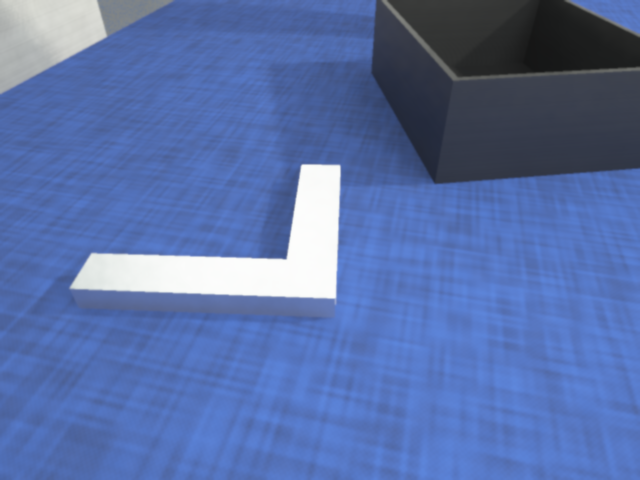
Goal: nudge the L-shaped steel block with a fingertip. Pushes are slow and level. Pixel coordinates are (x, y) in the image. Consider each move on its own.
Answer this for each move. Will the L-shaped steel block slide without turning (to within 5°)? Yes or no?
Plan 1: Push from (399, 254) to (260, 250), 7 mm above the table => Yes
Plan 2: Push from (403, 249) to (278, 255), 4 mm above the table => Yes
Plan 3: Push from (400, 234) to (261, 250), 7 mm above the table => Yes
